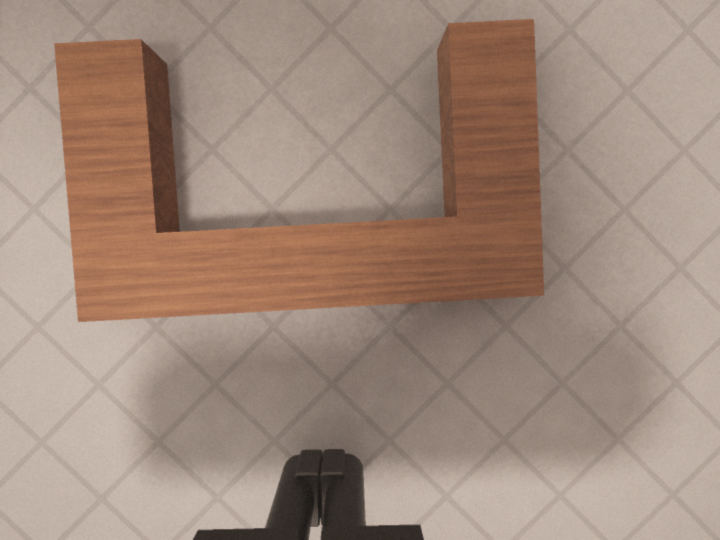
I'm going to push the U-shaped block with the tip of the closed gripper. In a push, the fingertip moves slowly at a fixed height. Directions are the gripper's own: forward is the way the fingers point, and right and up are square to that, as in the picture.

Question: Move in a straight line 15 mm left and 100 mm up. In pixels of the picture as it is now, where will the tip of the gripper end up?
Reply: (262, 132)

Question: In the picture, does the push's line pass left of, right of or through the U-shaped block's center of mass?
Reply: Left of it

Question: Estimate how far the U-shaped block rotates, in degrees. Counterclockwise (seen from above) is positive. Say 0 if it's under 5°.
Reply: -19
